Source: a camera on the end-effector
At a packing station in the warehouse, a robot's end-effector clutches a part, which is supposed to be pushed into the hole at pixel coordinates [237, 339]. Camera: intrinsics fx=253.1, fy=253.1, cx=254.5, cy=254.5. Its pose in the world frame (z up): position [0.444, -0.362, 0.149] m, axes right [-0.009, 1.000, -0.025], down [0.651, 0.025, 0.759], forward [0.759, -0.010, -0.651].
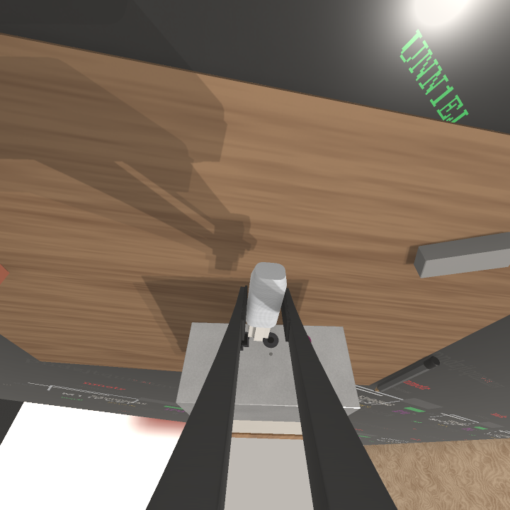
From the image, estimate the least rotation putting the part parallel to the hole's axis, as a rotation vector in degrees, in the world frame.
[0, 9, 5]
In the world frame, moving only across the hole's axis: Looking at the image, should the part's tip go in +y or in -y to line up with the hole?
-y
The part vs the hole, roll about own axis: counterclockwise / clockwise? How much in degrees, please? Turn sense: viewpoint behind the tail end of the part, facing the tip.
0°
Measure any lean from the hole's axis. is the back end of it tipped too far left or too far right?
right
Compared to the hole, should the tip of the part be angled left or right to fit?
Right.
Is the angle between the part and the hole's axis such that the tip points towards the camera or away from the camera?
towards
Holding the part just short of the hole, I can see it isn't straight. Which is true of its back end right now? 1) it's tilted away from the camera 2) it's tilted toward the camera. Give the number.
1
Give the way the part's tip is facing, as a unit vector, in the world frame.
[0.98, -0.09, 0.15]
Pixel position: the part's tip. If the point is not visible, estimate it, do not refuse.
[257, 332]
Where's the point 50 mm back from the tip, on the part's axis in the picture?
[270, 272]
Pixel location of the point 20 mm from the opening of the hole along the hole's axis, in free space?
[235, 324]
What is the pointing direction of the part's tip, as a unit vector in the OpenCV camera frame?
[-0.11, 0.75, 0.65]
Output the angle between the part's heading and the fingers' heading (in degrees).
70°
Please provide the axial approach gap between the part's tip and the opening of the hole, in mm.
9.0 mm
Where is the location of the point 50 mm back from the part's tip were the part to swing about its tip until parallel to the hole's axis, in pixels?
[259, 284]
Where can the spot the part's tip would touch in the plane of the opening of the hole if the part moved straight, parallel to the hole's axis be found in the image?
[257, 338]
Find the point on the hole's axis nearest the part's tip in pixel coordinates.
[236, 332]
